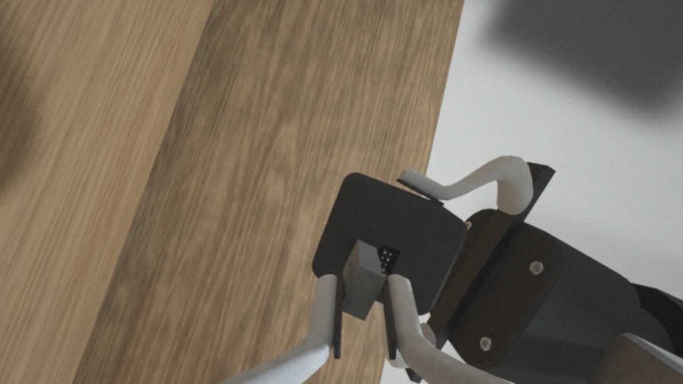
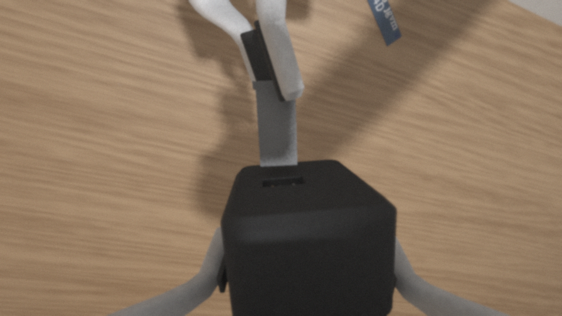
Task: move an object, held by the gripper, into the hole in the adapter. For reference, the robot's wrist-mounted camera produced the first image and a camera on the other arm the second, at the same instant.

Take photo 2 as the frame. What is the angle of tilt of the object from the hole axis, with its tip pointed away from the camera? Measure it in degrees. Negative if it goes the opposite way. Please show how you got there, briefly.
If it were straight, the object would be seen about 76° from end-on
It's seen about 76° from end-on
Its rear end leans 76 - 76 = 0°
So: 0
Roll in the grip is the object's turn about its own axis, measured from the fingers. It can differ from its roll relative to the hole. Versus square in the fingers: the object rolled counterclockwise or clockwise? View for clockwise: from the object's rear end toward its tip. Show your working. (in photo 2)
Across its tip, its midline runs from [261, 164] to [296, 162]
Square in the fingers, that would run from [262, 166] to [294, 161]
So it's rolled about 25° clockwise
So: Clockwise
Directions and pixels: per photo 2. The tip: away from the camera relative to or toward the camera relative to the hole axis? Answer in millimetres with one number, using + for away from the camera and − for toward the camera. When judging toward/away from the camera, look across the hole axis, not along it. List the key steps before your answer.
Photo 2: tip at [278, 163], hole at [283, 181]
Photo 1: tip at [359, 258], hole at [384, 263]
Let g be the gap along the axis, d the offset away from photo 2's camera, and s the offset to the right in photo 2
s ≈ -0.9 mm
In photo 2 it looks 5.6 mm out along the axis: 0.95 g + 0.32 d = 5.6
In photo 1 it looks -7.5 mm across the axis (right is positive): -0.78 d + 0.63 s = -7.5
Solving: g = 2.9 mm, d = 8.9 mm
So: +8.9
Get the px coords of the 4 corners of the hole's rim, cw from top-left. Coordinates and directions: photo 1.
[381, 243], [401, 251], [388, 281], [368, 274]
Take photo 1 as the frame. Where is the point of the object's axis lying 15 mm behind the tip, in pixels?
[361, 277]
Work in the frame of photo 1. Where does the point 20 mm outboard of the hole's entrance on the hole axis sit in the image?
[392, 292]
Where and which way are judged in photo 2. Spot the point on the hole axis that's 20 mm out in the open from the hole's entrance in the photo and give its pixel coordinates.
[278, 108]
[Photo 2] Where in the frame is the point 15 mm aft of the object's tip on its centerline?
[276, 114]
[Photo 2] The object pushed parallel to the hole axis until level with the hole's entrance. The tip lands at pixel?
[279, 172]
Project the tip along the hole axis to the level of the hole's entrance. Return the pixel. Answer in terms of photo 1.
[359, 254]
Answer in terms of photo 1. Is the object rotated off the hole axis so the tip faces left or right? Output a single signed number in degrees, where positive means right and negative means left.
-1
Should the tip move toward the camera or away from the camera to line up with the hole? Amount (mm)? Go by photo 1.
Away, 4.1 mm
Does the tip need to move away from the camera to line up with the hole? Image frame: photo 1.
Yes
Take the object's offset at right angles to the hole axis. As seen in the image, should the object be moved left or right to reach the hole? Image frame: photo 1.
Right
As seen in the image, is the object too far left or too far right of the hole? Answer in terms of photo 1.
Too far left
